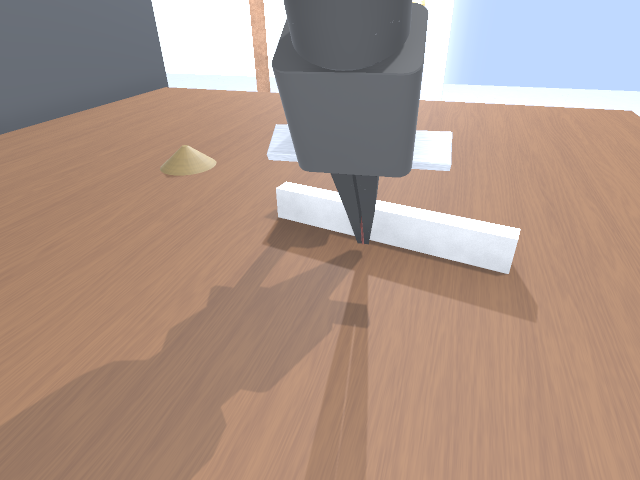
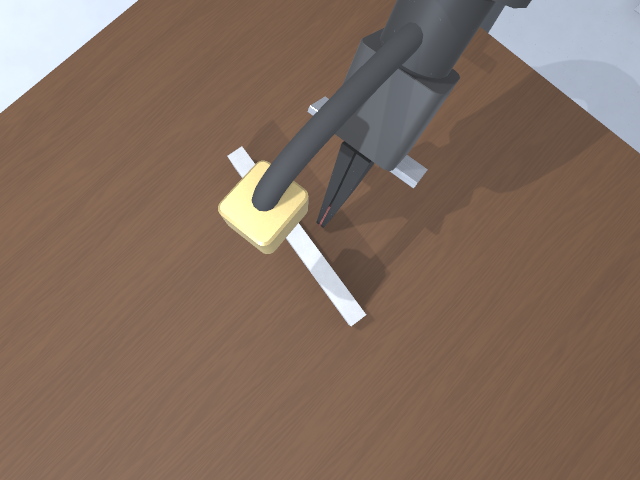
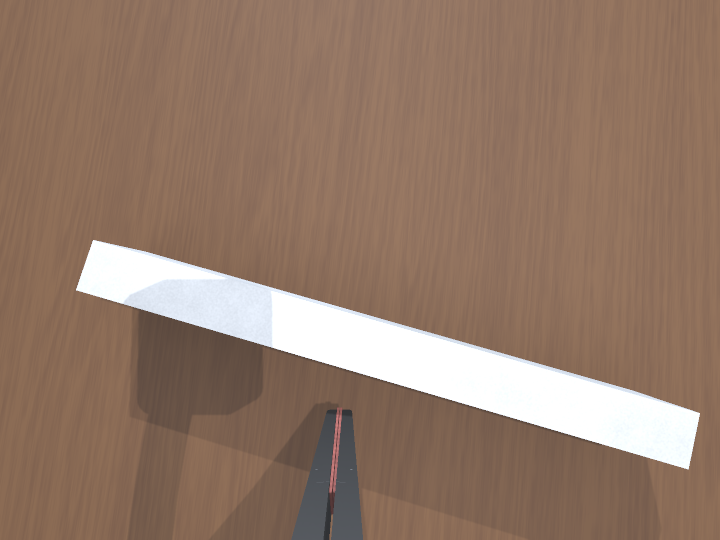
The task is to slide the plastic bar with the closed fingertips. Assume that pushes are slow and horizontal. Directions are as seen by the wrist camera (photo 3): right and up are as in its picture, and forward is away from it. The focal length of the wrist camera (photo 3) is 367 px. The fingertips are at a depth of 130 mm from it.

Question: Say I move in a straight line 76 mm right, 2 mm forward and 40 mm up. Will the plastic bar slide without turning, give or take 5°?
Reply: No

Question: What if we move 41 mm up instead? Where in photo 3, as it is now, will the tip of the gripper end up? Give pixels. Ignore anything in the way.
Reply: [340, 302]

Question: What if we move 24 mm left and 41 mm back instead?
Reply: [232, 487]
